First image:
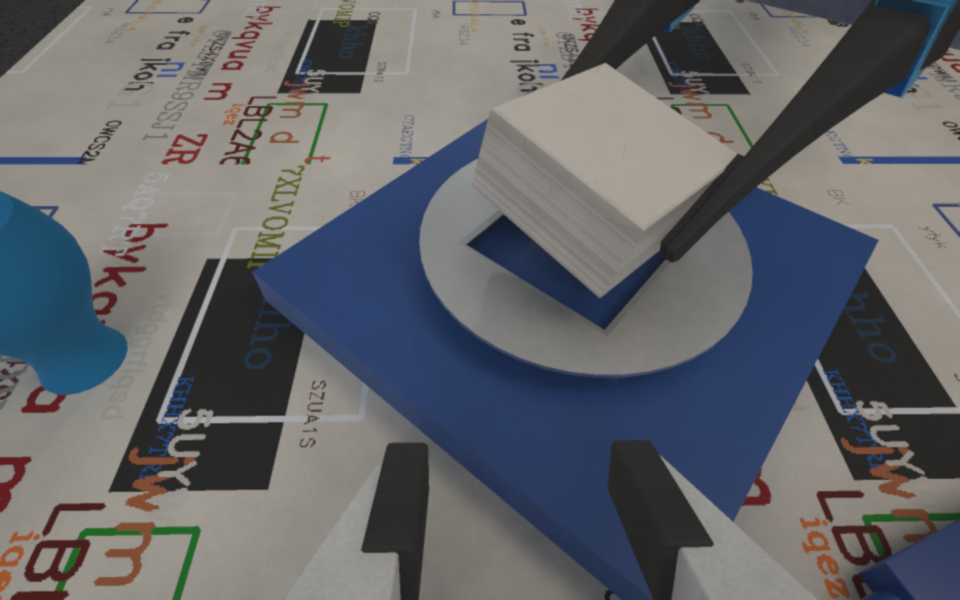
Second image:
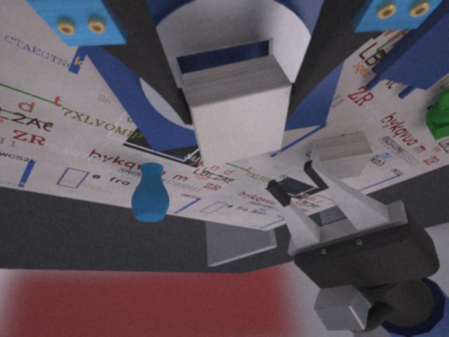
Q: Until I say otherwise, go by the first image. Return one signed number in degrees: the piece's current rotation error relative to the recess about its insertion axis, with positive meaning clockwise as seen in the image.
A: 5.4
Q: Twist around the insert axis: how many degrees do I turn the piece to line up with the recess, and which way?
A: 5.4°, counterclockwise
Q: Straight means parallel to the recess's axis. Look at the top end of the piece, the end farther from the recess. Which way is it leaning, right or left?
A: Right
